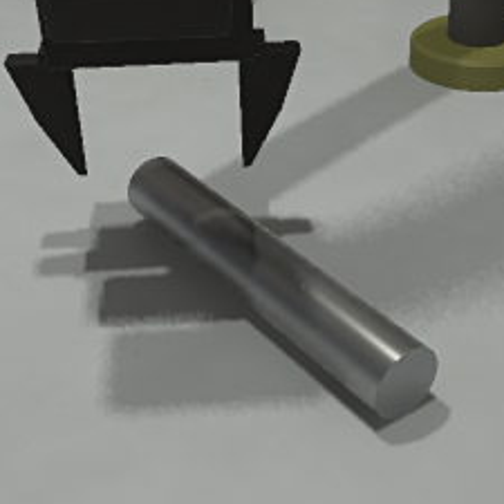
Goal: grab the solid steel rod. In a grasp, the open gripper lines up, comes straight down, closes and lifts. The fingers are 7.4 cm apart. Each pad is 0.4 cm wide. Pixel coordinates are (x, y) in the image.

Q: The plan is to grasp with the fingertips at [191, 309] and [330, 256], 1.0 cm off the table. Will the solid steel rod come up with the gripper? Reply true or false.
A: true
